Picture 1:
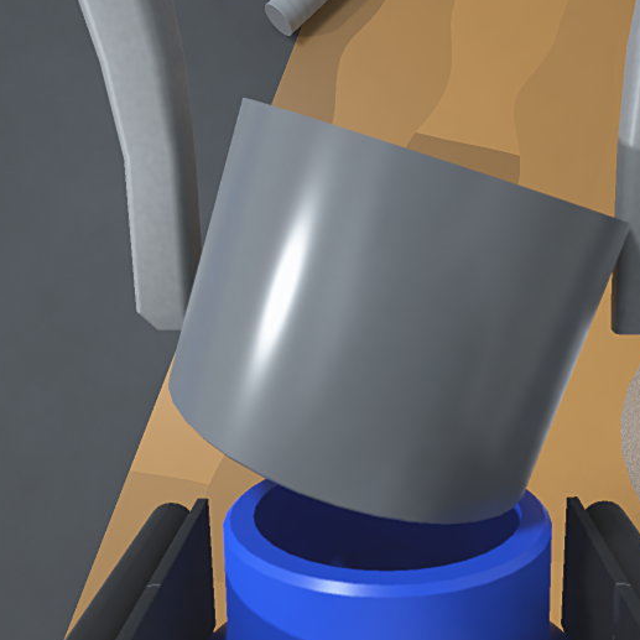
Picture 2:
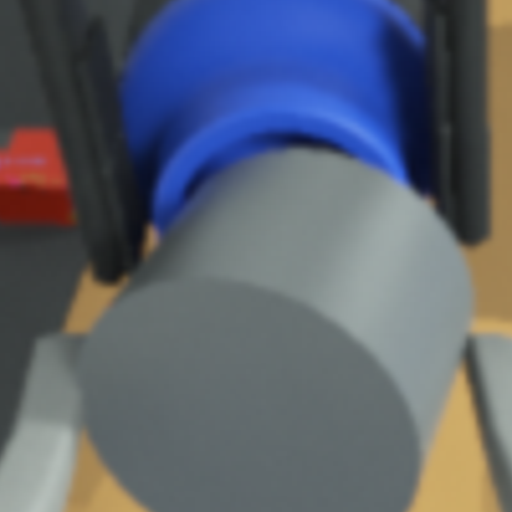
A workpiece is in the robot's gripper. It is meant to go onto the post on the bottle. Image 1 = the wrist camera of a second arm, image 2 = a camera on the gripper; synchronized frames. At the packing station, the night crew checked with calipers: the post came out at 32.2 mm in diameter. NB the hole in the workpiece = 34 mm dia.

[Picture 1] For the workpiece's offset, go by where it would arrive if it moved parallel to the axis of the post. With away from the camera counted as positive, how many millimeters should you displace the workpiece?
-5.8 mm
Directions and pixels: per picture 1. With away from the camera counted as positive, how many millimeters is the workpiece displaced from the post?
5.8 mm
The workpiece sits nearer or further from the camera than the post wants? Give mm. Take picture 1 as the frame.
Further, 5.8 mm.
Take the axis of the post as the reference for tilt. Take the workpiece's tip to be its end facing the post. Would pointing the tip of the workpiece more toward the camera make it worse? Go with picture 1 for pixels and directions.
No
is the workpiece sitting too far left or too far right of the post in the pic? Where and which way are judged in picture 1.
too far left
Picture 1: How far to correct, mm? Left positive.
-3.6 mm
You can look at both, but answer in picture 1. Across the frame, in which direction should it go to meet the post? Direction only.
right
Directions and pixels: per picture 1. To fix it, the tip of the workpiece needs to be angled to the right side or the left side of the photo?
It needs to be angled to the right side.
